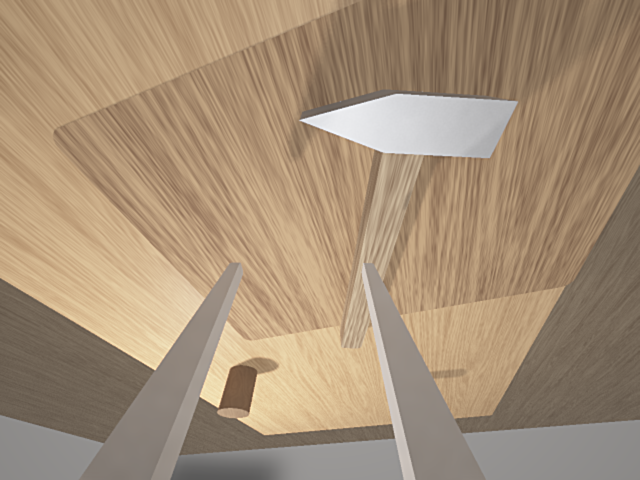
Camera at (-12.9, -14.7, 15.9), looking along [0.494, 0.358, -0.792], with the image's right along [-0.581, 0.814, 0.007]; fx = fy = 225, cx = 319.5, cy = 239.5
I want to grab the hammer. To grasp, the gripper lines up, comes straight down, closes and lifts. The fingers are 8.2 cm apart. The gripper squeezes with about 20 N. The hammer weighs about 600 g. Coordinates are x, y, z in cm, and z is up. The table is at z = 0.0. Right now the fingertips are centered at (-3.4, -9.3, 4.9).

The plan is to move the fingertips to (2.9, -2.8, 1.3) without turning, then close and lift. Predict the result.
A finger hits the hammer on the way in.
